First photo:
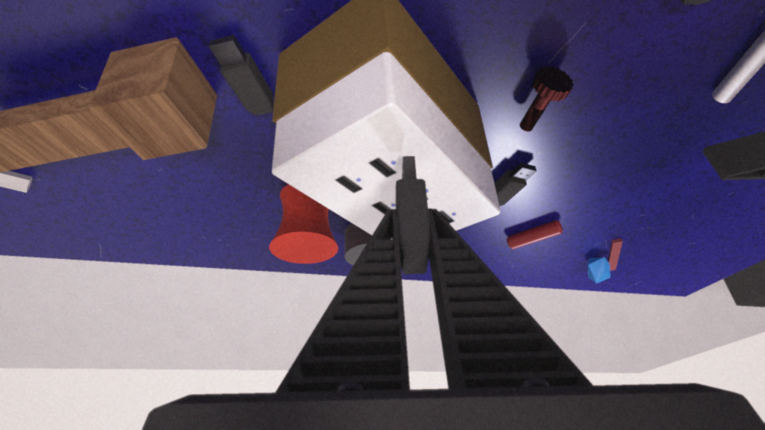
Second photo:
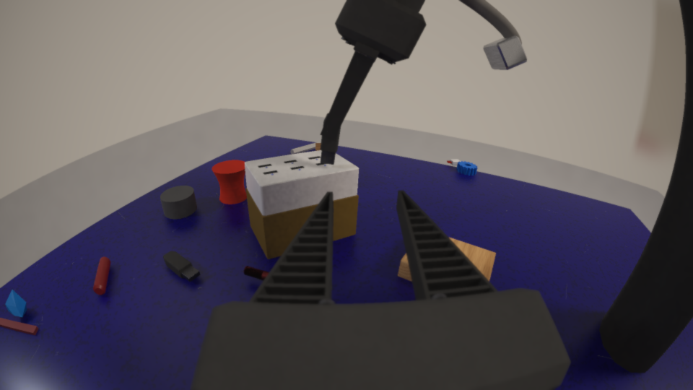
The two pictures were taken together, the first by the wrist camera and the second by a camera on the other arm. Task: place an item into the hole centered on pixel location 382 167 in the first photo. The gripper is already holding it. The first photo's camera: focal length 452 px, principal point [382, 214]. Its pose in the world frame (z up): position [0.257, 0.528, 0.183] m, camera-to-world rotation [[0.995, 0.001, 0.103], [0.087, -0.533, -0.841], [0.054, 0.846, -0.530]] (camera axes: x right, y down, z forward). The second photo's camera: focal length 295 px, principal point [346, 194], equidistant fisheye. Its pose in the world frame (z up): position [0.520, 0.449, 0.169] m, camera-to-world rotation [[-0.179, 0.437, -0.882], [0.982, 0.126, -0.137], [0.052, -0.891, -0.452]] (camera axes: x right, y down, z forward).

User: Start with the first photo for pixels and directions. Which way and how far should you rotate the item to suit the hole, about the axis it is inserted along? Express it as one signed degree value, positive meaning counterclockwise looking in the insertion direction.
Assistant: +36°

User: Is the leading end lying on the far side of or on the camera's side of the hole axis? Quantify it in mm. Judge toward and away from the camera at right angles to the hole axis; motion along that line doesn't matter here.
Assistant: Camera's side, 4.9 mm

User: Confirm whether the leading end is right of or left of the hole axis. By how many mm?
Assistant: Right, 9.8 mm

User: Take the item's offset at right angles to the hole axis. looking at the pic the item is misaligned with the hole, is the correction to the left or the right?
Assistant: to the left

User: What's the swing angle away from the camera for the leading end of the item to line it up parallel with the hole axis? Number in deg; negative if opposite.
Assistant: -5

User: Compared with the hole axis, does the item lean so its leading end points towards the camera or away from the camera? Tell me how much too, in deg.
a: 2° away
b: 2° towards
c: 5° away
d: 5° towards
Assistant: c
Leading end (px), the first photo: [408, 166]
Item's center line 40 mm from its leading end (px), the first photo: [414, 256]
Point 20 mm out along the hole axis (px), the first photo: [385, 210]
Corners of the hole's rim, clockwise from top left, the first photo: [368, 162], [378, 157], [396, 172], [386, 177]
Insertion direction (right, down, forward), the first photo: [-0.05, -0.85, 0.53]
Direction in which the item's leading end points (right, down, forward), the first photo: [-0.02, -0.80, 0.60]
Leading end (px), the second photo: [327, 163]
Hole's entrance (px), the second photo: [322, 163]
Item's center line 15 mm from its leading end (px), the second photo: [329, 146]
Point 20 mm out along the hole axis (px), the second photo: [323, 142]
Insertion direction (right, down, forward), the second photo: [-0.05, 0.89, 0.45]
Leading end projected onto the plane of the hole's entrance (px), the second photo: [327, 167]
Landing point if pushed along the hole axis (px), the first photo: [407, 157]
